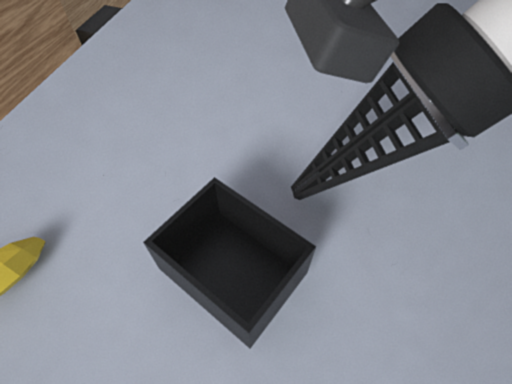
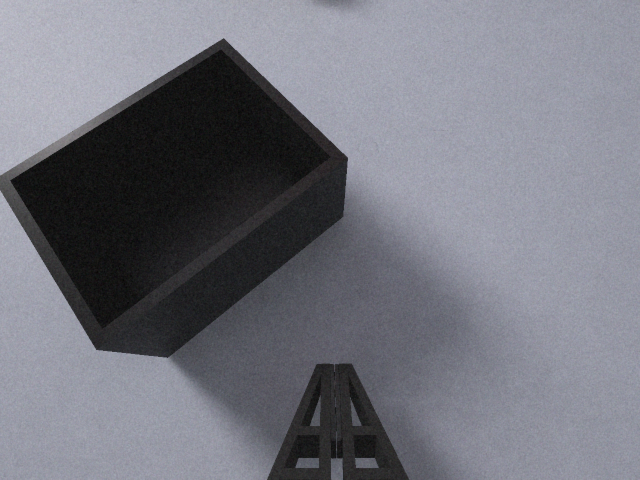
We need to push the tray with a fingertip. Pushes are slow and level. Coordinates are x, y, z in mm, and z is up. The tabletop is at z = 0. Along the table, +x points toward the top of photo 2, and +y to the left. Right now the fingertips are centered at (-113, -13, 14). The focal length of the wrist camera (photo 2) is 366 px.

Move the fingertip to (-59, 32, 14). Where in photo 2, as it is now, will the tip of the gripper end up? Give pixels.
(221, 232)

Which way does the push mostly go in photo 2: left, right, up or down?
up

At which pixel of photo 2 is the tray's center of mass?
(199, 206)

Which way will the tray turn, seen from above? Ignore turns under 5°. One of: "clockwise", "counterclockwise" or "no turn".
no turn

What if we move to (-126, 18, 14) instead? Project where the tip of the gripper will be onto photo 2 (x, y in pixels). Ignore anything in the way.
(243, 413)
